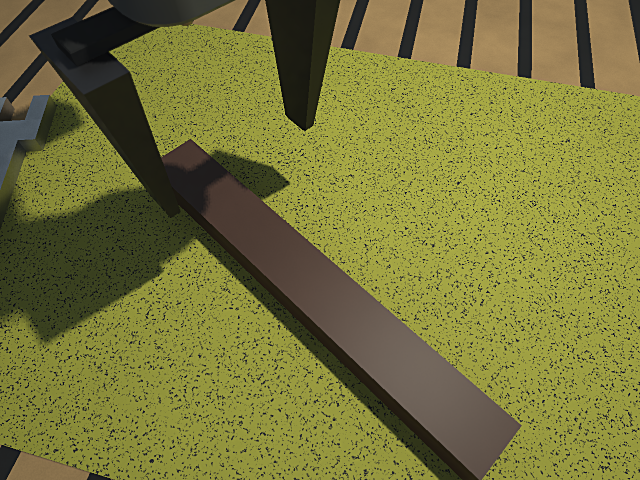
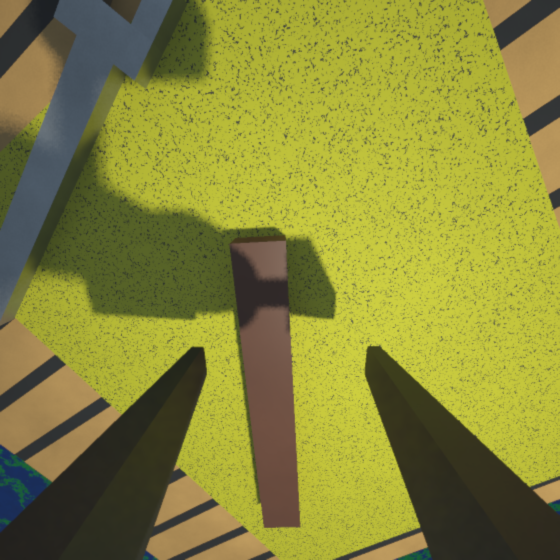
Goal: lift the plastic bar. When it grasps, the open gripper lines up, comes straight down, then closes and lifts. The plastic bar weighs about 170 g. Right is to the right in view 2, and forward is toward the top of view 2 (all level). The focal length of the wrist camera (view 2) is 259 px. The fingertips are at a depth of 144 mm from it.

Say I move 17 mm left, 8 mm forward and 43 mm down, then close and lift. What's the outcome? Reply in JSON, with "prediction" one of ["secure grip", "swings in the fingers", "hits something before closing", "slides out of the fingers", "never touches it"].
{"prediction": "secure grip"}

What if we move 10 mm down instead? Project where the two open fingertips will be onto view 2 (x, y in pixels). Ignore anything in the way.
[209, 349] and [359, 349]

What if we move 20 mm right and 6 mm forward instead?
[239, 350] and [403, 350]
